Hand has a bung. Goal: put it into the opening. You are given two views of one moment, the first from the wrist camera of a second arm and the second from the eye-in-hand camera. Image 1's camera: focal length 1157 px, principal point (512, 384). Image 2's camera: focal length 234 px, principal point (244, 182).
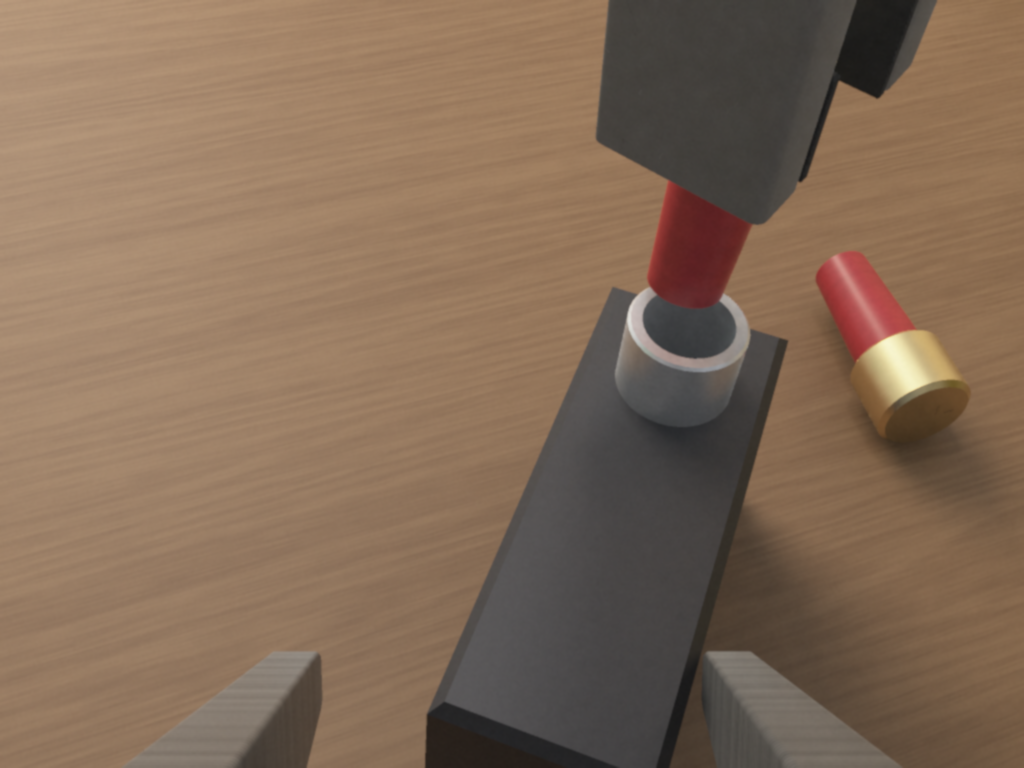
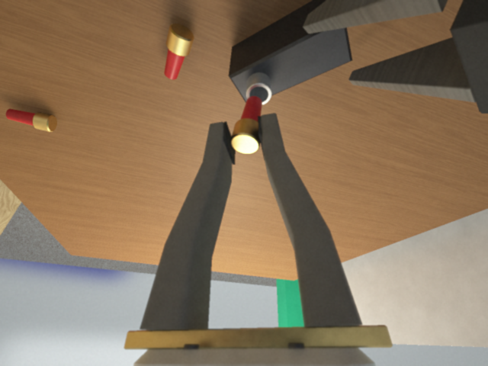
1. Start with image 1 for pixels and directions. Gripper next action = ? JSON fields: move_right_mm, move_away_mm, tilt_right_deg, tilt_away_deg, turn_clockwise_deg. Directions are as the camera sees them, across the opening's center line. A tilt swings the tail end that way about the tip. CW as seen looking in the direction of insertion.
{"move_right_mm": 2.1, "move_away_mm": -4.9, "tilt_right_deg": -2, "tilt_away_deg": -8, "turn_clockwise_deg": 0}
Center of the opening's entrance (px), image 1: (689, 322)
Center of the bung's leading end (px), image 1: (685, 283)
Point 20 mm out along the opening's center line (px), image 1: (718, 218)
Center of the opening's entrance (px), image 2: (258, 95)
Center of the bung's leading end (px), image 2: (254, 102)
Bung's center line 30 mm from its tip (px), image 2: (247, 133)
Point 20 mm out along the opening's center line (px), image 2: (259, 114)
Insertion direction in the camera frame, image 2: [0.03, -0.83, 0.55]
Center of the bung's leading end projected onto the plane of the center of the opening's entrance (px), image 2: (254, 100)
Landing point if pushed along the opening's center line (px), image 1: (681, 296)
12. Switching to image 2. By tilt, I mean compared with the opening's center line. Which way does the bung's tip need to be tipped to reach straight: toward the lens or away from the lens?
Away from the lens, by 2°.
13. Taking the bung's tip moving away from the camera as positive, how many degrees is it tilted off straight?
-2°
